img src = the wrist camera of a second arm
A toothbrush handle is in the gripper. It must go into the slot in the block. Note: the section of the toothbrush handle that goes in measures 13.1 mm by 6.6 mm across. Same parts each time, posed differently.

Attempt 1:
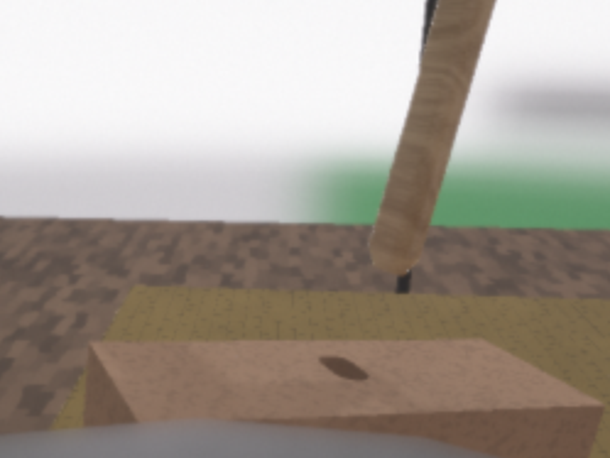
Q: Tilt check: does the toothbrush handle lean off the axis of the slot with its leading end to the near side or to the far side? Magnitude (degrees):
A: 6° to the near side
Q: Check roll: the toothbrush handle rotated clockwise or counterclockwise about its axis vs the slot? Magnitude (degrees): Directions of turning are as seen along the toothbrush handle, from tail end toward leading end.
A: 2° counterclockwise
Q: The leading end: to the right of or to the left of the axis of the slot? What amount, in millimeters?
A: 5.3 mm right
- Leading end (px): (388, 270)
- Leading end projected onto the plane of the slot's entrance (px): (368, 367)

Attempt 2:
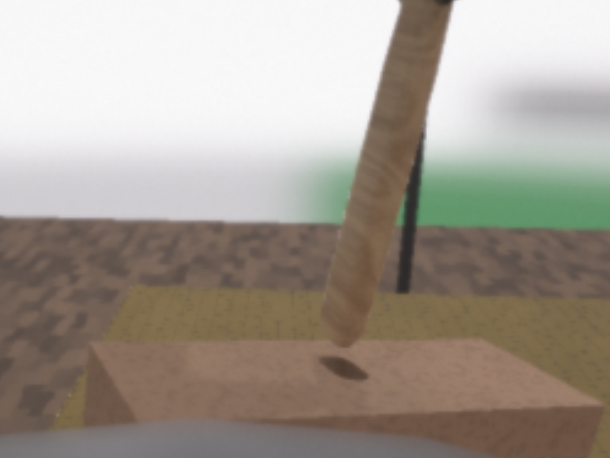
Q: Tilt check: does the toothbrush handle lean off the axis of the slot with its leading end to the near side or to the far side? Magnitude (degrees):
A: 6° to the far side
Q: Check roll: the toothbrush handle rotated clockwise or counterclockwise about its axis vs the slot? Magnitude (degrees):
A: 2° counterclockwise
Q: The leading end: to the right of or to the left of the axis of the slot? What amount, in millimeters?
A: 2.3 mm left
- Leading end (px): (337, 339)
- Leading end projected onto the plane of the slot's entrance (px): (333, 360)

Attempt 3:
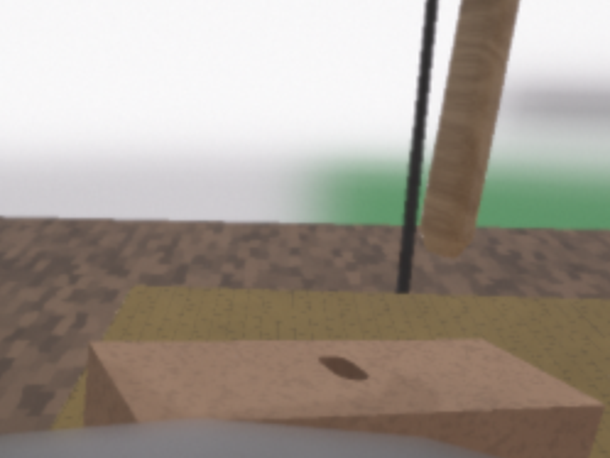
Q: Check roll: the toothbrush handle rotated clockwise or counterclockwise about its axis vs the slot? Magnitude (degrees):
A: 1° counterclockwise
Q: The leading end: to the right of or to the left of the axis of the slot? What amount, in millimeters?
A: 14.9 mm right
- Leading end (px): (441, 253)
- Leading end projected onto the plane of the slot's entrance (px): (414, 375)

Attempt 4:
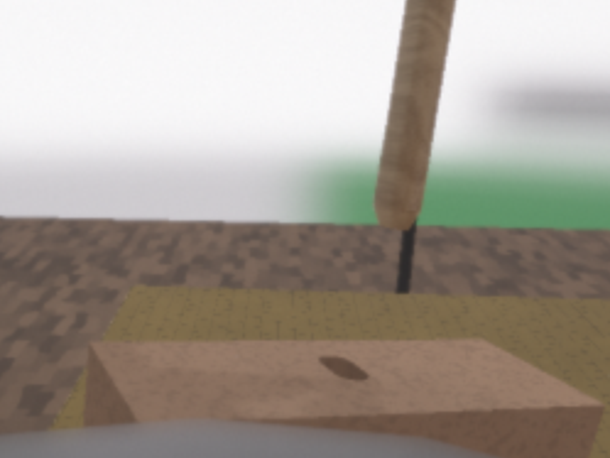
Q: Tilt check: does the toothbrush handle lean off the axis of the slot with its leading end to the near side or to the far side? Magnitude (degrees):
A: 5° to the near side
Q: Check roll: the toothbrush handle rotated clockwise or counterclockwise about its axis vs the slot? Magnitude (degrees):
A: 6° clockwise
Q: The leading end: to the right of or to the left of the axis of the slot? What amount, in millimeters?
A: 4.6 mm right
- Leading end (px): (393, 227)
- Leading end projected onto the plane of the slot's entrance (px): (365, 367)

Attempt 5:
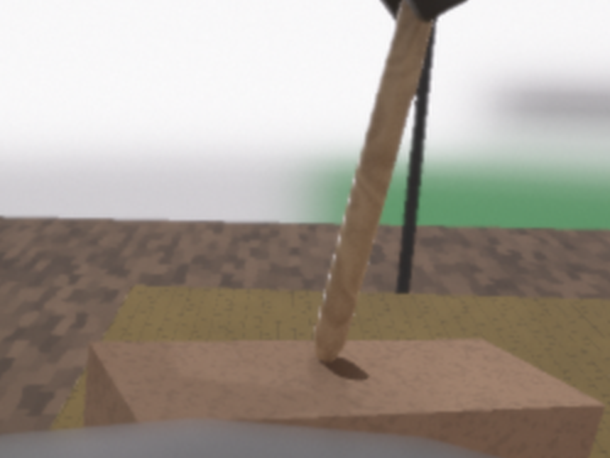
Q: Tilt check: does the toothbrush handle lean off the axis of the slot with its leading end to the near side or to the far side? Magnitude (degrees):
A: 8° to the far side
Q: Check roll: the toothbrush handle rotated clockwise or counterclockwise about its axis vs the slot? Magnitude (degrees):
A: 29° clockwise
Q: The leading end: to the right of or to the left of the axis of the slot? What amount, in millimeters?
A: 4.2 mm left
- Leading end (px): (325, 352)
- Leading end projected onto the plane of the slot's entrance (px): (323, 361)

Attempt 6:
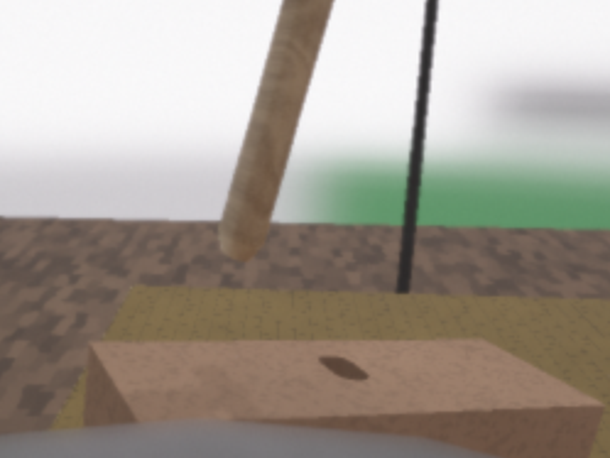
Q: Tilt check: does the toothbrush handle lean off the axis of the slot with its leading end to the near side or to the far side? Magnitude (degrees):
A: 4° to the near side
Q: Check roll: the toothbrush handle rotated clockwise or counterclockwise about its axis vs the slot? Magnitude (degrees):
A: 1° clockwise
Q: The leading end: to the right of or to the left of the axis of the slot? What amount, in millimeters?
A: 25.0 mm left
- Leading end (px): (234, 256)
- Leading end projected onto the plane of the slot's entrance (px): (220, 366)

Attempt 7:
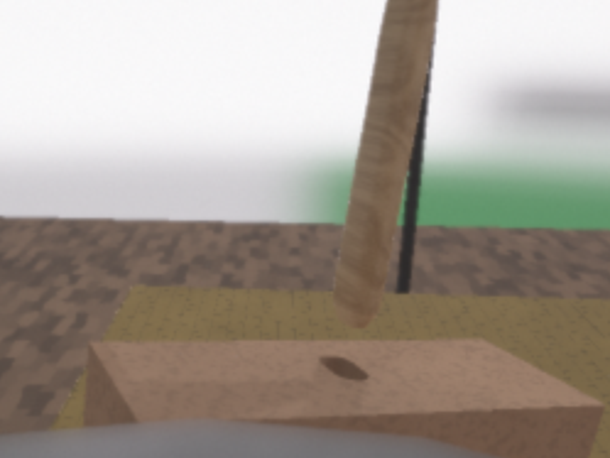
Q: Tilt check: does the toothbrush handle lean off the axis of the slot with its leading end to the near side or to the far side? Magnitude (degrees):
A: 0°
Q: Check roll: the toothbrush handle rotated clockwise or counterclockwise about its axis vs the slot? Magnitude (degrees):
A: 0°
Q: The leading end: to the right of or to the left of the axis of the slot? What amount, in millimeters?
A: 0.0 mm
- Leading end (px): (351, 322)
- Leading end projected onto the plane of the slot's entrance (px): (343, 367)

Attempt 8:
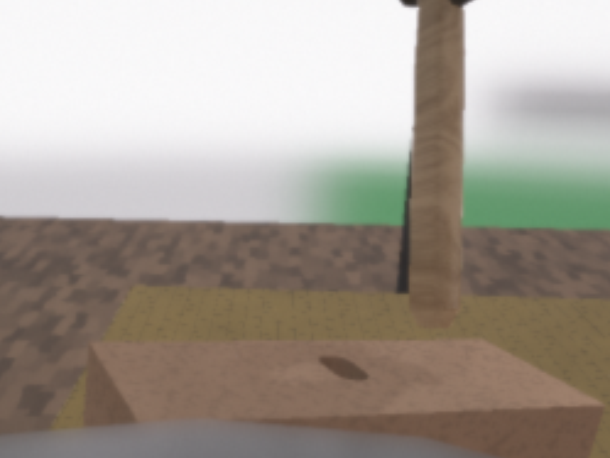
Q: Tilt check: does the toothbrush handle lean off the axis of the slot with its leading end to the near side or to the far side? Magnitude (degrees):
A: 14° to the near side
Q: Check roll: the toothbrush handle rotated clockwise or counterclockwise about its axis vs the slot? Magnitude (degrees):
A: 0°
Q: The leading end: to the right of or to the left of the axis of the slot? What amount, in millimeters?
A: 16.7 mm right
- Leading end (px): (433, 327)
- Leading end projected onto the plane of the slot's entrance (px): (423, 370)
